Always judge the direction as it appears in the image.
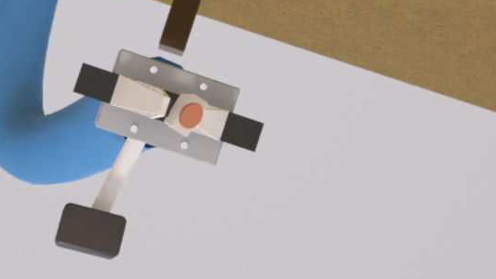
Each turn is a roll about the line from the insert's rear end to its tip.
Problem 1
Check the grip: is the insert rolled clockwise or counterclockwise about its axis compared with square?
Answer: clockwise
